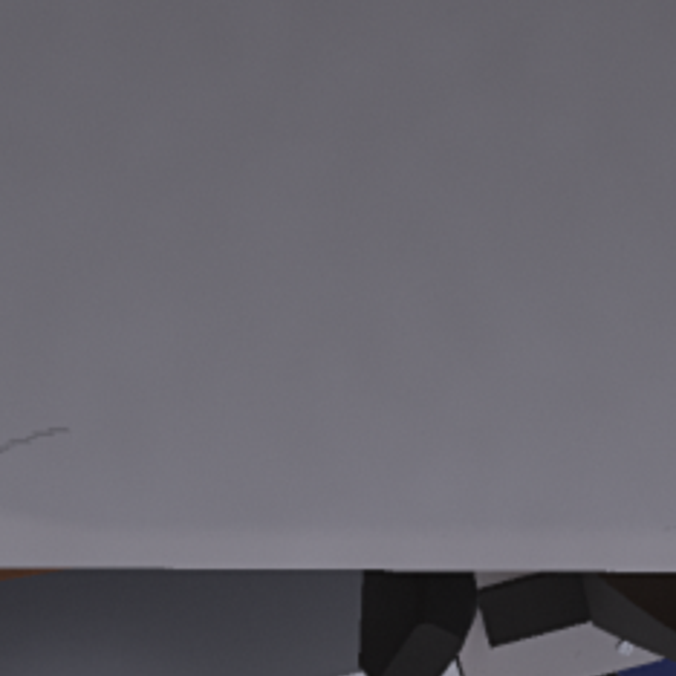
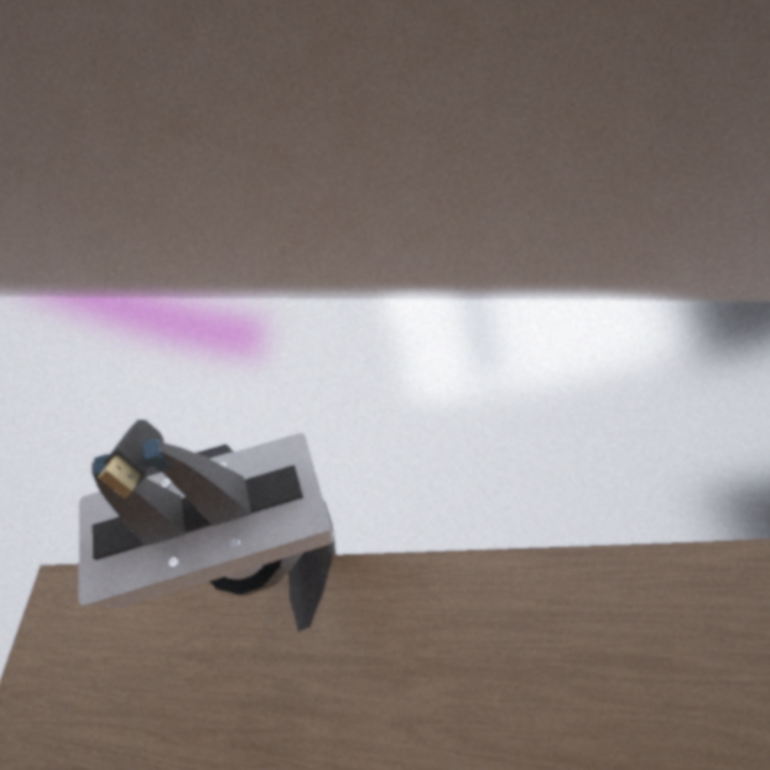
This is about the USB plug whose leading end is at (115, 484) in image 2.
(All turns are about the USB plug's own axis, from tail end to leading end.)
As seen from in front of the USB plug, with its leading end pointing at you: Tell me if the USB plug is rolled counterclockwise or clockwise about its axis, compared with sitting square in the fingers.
Counterclockwise
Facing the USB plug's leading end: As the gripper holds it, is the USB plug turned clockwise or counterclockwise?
Counterclockwise
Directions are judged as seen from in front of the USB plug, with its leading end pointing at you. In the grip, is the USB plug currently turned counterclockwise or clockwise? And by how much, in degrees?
Counterclockwise, 29.5°
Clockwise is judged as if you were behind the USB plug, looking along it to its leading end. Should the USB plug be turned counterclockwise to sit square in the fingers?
Yes
